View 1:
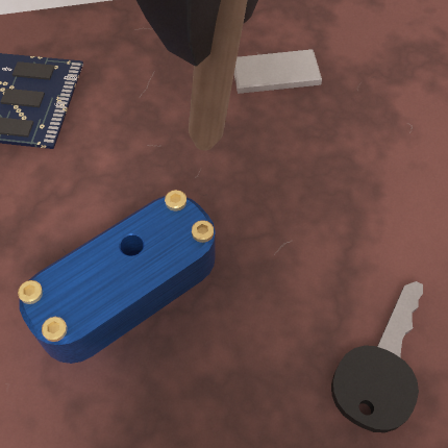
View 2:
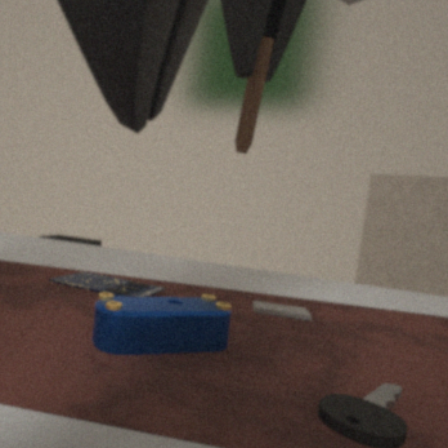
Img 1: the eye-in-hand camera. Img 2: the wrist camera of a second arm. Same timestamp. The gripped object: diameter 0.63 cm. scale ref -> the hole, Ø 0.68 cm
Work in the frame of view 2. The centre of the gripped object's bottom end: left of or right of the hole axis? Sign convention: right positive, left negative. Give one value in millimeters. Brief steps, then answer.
Tip at (241, 152), hole at (175, 301)
Gap along the axis ≈ 64.6 mm
Pushed straight in, it lands at (222, 319)
Its miss has a component of 48.4 px right
Scale that way ≈ 2.43 px/mm
Offset = 48.4 / 2.43 = 19.9 mm
So: 19.9
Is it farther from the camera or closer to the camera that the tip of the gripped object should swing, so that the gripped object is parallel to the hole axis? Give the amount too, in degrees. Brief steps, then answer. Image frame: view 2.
If it were straight, the gripped object would be seen about 98° from end-on
It's seen about 93° from end-on
Its top leans 98 - 93 = 5° closer to the camera, so its tip points farther from the camera
So: 5° closer
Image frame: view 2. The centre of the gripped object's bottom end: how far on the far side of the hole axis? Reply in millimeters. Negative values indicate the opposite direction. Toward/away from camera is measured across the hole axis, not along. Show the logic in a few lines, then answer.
View 2: tip at (241, 152), hole at (175, 301)
View 1: tip at (204, 142), hole at (131, 244)
Let g be the gap along the axis, d the offset away from view 2's camera, and s the offset to the right in view 2
s ≈ 19.9 mm
In view 2 it looks 58.1 mm out along the axis: 0.97 g + 0.25 d - 0.01 s = 58.1
In view 1 it looks 15.0 mm out along the axis: 0.49 g + 0.86 d - 0.11 s = 15.0
Solving: g = 64.4 mm, d = -16.7 mm
So: -16.7
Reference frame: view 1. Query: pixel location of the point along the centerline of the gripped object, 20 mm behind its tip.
(213, 70)
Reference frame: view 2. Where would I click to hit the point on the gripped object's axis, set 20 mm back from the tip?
(252, 97)
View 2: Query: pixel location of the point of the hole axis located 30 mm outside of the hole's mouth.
(182, 235)
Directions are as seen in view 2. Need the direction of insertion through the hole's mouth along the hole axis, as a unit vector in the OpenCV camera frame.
[-0.09, 0.99, 0.09]
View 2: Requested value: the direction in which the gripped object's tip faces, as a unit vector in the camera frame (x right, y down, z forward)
[-0.15, 0.97, 0.20]
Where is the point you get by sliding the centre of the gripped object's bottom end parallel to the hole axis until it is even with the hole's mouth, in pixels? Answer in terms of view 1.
(208, 287)
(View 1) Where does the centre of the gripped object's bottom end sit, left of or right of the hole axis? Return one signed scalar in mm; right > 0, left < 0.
19.6
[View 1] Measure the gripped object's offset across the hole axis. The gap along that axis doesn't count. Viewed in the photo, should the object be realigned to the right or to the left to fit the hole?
Left
